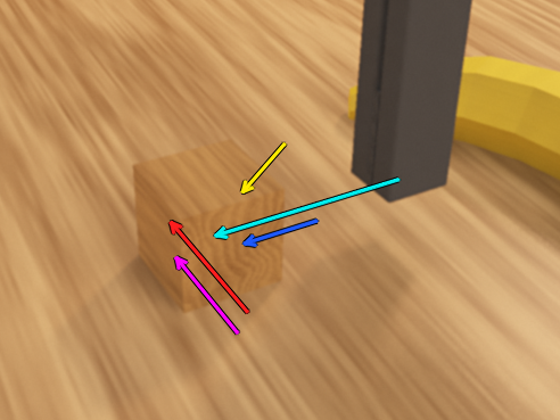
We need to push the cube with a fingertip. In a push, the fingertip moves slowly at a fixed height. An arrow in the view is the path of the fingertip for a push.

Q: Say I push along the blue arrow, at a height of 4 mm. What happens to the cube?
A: It slides along with almost no turn.
